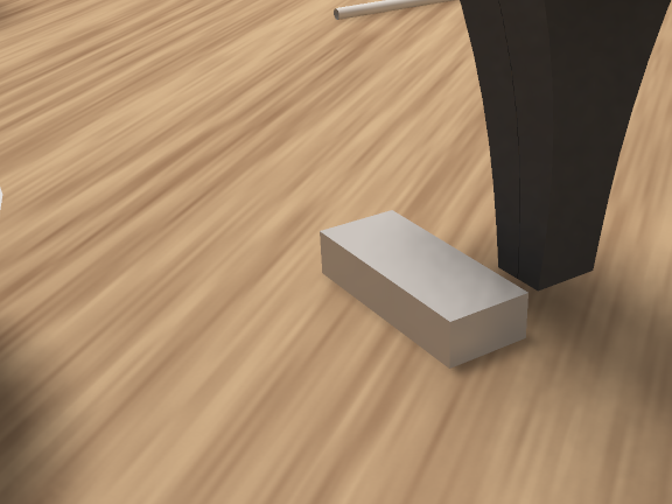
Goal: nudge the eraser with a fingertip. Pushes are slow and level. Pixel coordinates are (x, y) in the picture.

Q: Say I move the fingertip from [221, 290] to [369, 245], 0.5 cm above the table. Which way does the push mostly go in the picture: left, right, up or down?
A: right

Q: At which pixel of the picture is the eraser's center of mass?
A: [418, 282]

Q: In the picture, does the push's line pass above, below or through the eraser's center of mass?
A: Above it

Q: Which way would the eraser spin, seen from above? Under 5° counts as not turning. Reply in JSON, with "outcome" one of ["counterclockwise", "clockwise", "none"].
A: {"outcome": "clockwise"}
